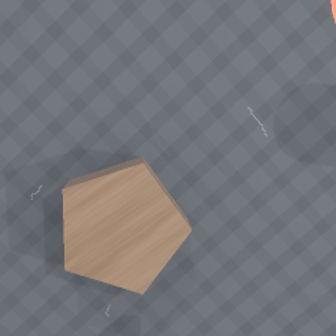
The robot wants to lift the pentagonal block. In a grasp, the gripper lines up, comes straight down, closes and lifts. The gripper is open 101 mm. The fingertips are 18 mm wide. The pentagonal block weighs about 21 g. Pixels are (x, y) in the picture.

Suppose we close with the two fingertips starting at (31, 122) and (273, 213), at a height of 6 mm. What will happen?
It slips out as the fingers close.
